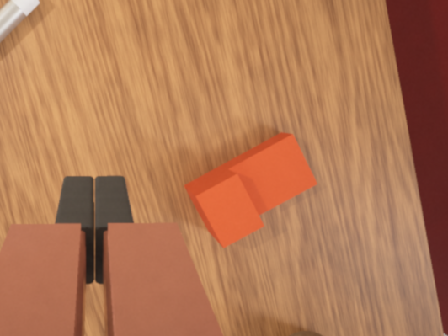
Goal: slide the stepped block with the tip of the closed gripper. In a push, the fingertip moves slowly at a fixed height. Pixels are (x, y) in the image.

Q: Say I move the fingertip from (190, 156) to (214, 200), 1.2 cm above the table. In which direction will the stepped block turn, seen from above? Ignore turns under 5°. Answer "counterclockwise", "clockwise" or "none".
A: counterclockwise
